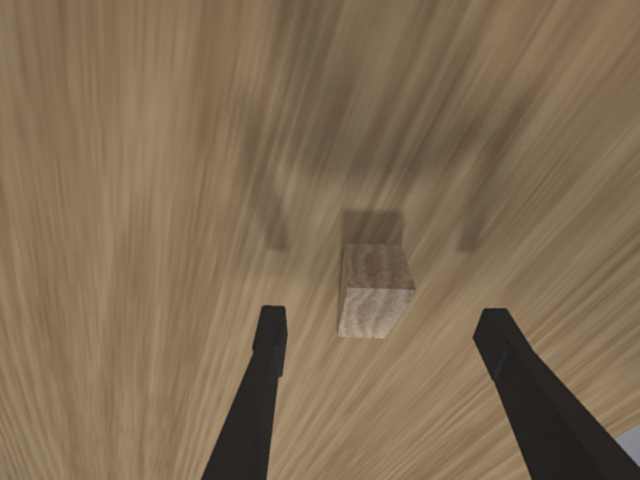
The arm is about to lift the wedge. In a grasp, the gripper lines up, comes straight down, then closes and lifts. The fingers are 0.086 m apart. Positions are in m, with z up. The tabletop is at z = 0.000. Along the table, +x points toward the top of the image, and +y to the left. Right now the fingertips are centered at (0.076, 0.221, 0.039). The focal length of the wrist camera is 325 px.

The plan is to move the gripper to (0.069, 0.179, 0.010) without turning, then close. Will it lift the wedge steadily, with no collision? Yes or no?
No

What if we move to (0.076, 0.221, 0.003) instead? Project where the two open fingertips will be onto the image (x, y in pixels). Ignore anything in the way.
(293, 271) and (451, 273)

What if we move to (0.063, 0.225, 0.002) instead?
(287, 288) and (438, 290)

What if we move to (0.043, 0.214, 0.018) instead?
(306, 334) and (459, 337)

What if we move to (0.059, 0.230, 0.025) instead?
(274, 324) and (439, 327)

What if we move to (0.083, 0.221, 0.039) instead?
(286, 311) and (480, 313)

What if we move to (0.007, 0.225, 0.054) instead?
(284, 434) and (446, 437)

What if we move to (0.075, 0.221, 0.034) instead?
(288, 315) and (472, 317)

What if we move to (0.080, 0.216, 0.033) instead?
(298, 307) and (485, 309)
